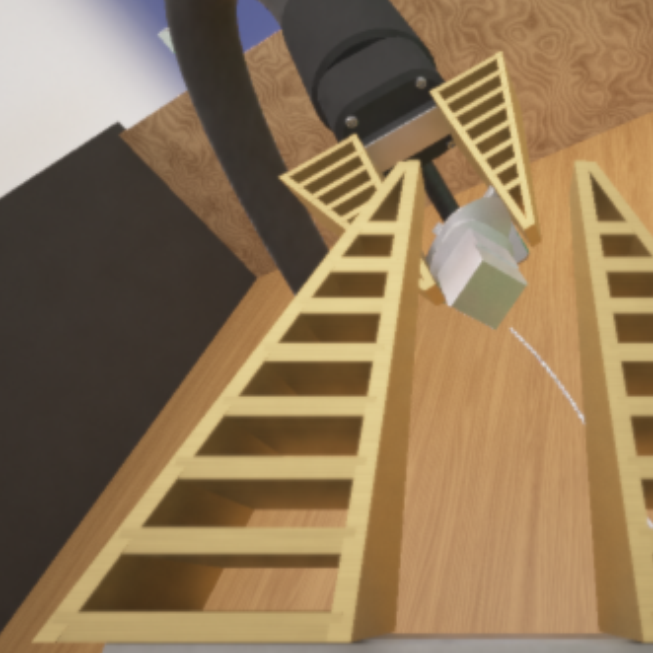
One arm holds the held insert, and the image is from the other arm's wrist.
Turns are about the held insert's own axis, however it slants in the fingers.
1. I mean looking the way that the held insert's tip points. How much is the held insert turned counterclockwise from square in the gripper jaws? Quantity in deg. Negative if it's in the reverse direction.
-27.2
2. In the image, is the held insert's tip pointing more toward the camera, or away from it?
toward
